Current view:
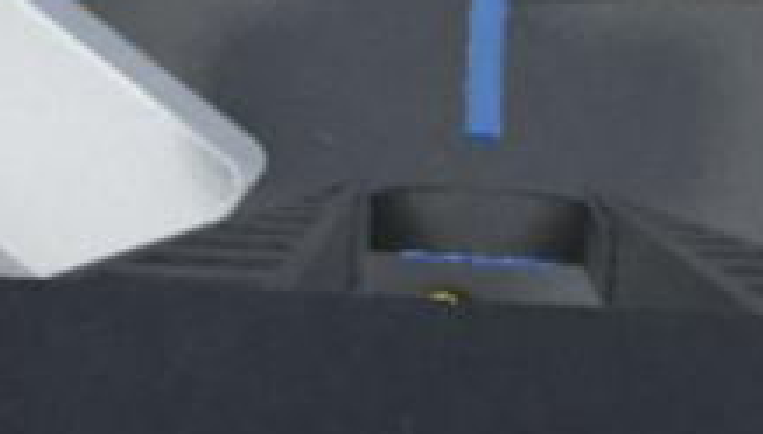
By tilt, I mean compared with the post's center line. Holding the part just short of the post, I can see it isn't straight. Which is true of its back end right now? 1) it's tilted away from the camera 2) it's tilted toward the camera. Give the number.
1
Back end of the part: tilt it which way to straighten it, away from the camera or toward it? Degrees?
Toward the camera, 3°
